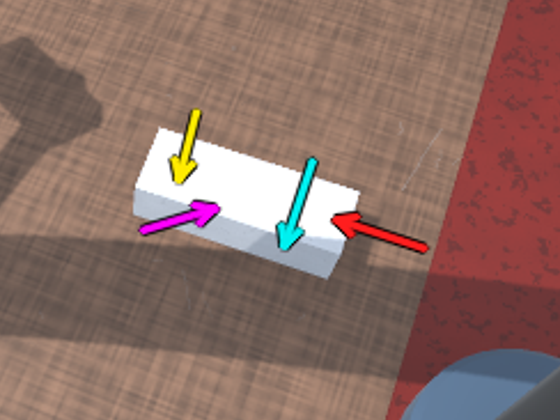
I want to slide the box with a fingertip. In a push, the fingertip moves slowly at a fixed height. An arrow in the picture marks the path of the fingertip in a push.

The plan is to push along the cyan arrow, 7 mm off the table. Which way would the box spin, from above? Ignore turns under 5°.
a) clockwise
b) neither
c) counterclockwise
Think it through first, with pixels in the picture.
The push goes from (312, 161) to (284, 245).
In the picture, it goes mostly down.
The center of mass is at (243, 203). Projected to the push's height, it's at (242, 207).
The push's line passes right of the center of mass.
Pushing down, right of the center of mass, turns it clockwise.
Answer: a
